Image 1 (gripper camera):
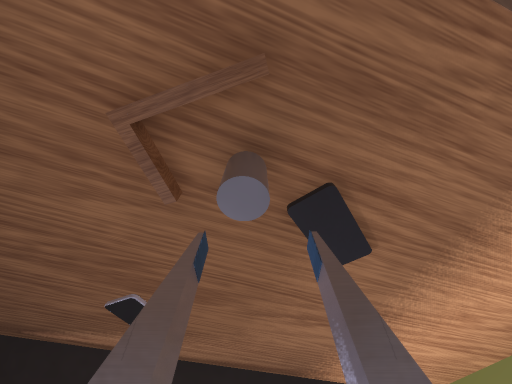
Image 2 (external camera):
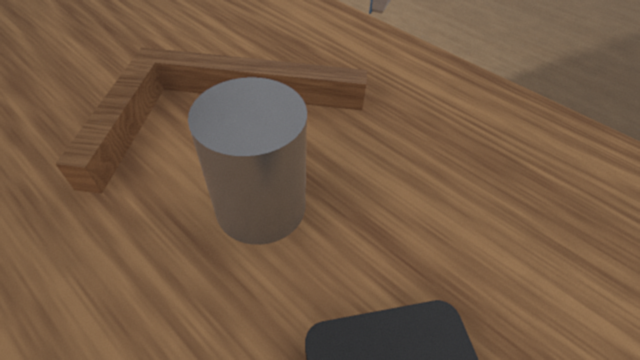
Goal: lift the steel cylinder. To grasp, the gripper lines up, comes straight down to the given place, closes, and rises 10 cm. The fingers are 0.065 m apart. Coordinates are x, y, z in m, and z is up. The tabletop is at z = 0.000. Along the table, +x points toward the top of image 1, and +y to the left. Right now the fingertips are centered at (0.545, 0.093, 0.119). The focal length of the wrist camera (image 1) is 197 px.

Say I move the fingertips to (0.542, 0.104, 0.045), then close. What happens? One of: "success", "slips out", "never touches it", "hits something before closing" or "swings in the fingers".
success
